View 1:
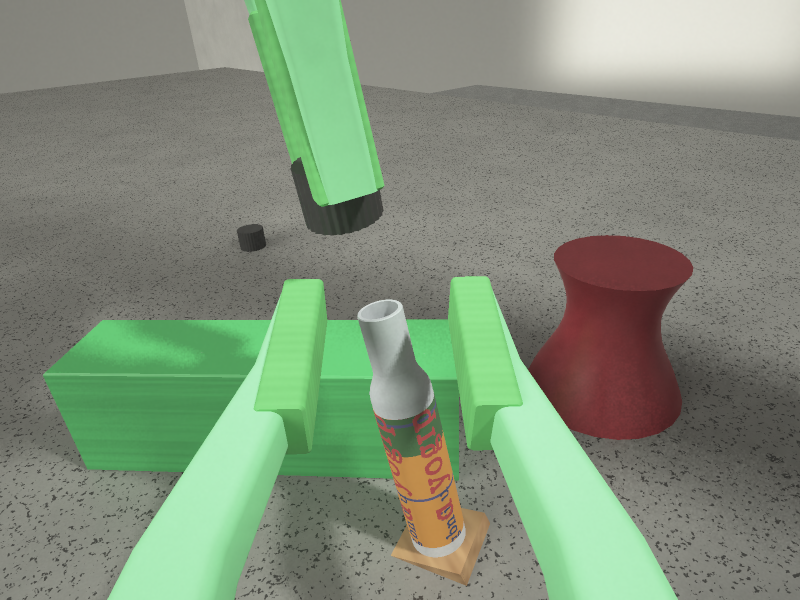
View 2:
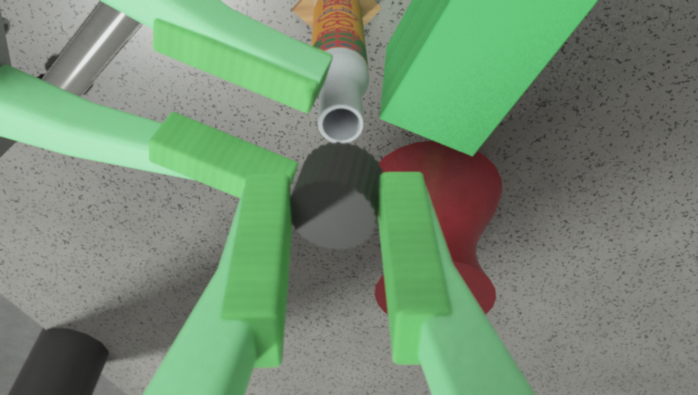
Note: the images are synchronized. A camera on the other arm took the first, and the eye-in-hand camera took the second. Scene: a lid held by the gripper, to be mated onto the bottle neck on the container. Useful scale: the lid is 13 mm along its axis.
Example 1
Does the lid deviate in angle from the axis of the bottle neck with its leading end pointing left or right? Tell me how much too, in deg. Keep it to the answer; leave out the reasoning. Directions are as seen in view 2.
right, 11°

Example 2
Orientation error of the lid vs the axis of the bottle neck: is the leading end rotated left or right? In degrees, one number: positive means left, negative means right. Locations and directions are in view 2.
-11

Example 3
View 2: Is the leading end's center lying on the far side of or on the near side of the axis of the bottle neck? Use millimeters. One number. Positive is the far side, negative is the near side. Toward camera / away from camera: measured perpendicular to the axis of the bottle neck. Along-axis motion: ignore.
-2

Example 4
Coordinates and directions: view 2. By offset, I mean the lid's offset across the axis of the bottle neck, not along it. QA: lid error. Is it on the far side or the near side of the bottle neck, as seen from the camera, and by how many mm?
Near side, 2 mm

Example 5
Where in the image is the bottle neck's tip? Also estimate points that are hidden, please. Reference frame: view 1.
(379, 309)

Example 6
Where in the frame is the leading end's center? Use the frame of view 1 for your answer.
(344, 216)

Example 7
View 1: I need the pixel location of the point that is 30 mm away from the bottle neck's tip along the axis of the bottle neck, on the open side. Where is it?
(348, 191)

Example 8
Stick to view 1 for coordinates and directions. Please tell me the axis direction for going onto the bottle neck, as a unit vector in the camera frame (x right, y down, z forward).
[0.22, 0.89, 0.41]

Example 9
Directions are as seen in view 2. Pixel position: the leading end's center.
(343, 176)

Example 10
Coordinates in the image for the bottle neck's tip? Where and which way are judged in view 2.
(341, 124)

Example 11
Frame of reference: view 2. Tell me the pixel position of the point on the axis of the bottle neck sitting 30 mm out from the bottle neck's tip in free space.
(343, 199)

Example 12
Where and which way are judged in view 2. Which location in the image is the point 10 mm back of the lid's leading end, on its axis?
(334, 205)

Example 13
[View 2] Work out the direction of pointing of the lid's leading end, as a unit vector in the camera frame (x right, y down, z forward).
[0.16, -0.62, 0.77]

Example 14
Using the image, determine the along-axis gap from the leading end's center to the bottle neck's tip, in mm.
25 mm

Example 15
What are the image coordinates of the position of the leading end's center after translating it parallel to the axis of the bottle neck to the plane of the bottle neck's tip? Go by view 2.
(341, 117)

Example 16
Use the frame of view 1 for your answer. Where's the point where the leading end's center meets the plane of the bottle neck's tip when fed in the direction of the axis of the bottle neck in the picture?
(371, 312)

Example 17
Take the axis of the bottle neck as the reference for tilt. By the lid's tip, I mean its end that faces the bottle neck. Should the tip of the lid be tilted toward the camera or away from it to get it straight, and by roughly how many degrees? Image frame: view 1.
Toward the camera, 11°

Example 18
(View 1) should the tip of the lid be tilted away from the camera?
no
